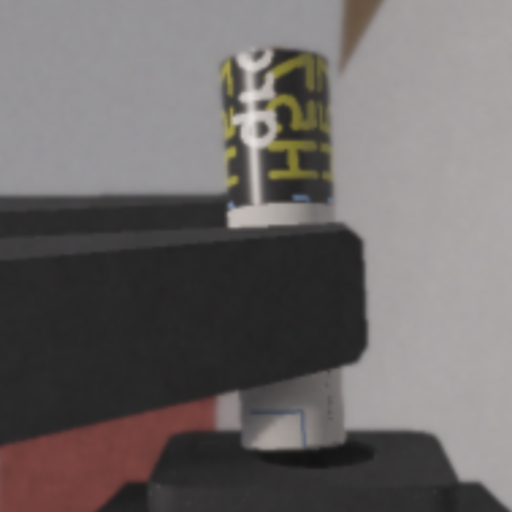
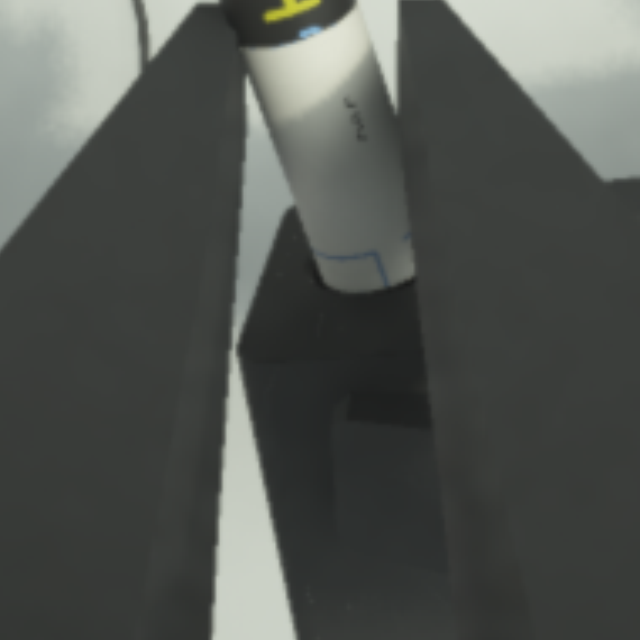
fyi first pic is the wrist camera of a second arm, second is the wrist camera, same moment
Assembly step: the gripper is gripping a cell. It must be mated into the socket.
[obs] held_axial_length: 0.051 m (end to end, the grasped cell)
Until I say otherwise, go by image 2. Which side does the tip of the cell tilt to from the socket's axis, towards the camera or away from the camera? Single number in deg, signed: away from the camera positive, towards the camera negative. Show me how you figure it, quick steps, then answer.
If it were straight, the cell would be seen about 62° from end-on
It's seen about 61° from end-on
Its rear end leans 62 - 61 = 1° towards the camera, so its tip points away from the camera
Final answer: 1
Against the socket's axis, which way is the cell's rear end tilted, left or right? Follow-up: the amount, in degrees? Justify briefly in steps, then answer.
Tip at (381, 259)
30 mm back along its center line: (299, 31)
If it were straight, that would be at (341, 19)
The difference has a component of 43.4 px left
At about 9.09 px/mm, that's 43.4 / 9.09 = 4.8 mm
Its rear end leans asin(4.8 / 30) = 9° that way, so its tip points right
Final answer: 9 degrees left
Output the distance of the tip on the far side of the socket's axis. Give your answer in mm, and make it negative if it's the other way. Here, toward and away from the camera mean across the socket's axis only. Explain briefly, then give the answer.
Image 2: tip at (381, 259), socket at (376, 256)
Image 1: tip at (293, 445), socket at (315, 451)
Let g be the gap along the axis, d the offset away from image 2's camera, and s the offset to the right in image 2
s ≈ 0.5 mm
In image 2 it looks -0.4 mm out along the axis: 0.89 g + 0.46 d = -0.4
In image 1 it looks -3.0 mm across the axis (right is positive): 0.98 d + 0.18 s = -3.0
Solving: g = 1.2 mm, d = -3.2 mm
Final answer: -3.2
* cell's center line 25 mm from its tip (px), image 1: (284, 259)
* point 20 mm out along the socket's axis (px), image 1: (315, 305)
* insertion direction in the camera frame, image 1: [0.00, 0.95, 0.32]
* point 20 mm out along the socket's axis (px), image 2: (351, 103)
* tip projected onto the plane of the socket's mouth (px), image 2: (382, 268)
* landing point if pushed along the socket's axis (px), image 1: (293, 453)
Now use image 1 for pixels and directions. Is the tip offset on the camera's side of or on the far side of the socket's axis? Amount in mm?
1.0 mm to the camera's side
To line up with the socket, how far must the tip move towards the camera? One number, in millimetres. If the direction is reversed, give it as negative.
-1.0
